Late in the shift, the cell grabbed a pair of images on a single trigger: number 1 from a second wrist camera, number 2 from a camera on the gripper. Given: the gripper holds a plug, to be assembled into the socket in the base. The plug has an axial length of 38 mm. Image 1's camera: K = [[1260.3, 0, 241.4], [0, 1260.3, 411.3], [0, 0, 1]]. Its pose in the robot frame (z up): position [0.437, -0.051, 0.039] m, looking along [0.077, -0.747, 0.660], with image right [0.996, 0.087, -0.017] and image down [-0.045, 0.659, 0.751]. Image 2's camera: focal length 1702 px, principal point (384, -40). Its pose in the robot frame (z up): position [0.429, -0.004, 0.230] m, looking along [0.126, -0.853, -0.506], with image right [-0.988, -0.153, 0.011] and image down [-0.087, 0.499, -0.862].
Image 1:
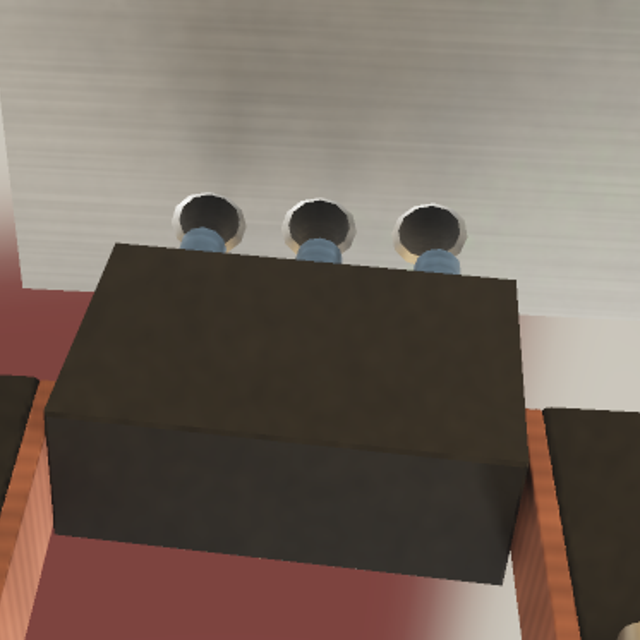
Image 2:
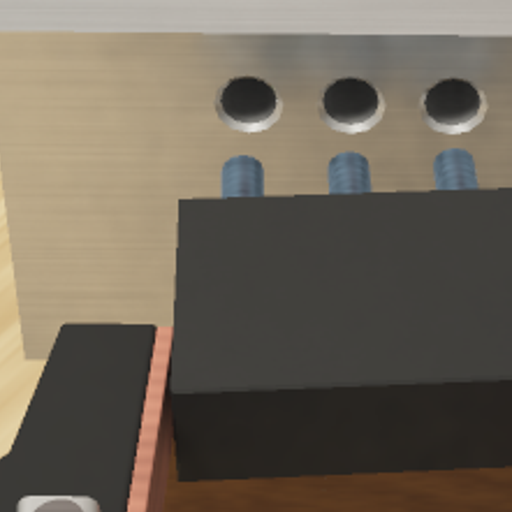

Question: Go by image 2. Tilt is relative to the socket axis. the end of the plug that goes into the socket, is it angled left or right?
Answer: left
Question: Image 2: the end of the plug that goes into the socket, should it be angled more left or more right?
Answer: right
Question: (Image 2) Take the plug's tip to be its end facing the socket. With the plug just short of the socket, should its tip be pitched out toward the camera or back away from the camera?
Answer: Back away from the camera
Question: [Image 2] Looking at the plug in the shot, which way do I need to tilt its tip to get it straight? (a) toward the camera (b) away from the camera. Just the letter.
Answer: b
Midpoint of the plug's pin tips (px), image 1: (319, 258)
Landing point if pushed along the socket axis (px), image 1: (321, 211)
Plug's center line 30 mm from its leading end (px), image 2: (364, 367)
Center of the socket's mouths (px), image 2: (350, 105)
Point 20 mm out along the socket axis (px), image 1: (314, 343)
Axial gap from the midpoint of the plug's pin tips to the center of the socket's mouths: 8.9 mm
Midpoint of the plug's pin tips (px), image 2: (348, 167)
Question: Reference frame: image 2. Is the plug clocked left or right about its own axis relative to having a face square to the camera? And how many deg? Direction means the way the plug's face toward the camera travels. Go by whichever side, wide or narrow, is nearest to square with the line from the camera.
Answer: Right, 4 degrees
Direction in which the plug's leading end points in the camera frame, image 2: [-0.07, -0.56, 0.83]
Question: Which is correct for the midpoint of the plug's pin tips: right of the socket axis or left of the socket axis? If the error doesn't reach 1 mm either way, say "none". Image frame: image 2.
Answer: none
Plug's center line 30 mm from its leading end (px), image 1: (288, 440)
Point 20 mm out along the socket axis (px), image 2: (347, 213)
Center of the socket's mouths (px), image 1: (318, 230)
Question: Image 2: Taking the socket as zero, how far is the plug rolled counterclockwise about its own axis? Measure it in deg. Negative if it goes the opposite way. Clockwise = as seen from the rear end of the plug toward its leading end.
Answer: 0
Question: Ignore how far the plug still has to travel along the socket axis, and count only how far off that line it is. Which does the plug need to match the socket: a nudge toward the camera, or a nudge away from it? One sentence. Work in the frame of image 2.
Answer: It needs a nudge toward the camera.
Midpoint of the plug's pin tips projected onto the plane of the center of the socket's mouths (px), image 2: (349, 121)
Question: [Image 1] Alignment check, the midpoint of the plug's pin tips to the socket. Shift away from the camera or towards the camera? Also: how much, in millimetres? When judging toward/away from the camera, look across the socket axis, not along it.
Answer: Away, 2.3 mm
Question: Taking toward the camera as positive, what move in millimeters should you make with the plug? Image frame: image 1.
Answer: -2.3 mm
